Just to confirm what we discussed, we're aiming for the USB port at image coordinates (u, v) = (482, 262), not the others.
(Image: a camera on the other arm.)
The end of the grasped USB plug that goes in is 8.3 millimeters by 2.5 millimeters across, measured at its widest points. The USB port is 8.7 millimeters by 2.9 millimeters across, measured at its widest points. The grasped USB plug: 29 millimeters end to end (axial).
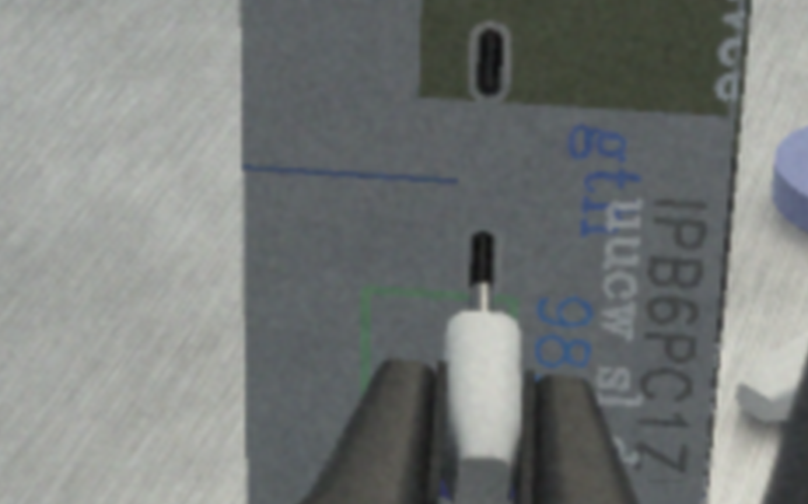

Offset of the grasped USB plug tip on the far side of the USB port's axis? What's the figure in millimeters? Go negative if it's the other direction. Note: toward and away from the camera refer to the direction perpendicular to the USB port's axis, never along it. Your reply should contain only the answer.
-10.9
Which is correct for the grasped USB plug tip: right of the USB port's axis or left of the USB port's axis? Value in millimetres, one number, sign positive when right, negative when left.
0.4
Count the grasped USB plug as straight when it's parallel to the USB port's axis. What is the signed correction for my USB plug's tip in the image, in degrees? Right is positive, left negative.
5°
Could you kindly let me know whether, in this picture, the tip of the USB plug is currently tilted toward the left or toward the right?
The tip is tilted toward the left.
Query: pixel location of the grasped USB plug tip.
(479, 313)
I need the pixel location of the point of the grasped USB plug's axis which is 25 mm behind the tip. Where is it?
(481, 462)
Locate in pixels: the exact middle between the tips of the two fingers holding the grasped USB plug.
(482, 402)
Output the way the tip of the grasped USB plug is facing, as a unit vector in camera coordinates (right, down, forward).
[0.04, -0.54, 0.84]
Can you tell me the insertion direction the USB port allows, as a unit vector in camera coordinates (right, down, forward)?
[0.12, -0.51, 0.85]
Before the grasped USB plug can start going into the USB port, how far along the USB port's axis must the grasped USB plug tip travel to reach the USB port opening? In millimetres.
26.6 mm
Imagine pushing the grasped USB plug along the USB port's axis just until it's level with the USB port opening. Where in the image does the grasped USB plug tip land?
(496, 183)
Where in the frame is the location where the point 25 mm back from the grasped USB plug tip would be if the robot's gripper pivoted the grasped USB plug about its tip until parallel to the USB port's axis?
(460, 453)
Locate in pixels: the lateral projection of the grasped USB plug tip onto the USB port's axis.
(464, 395)
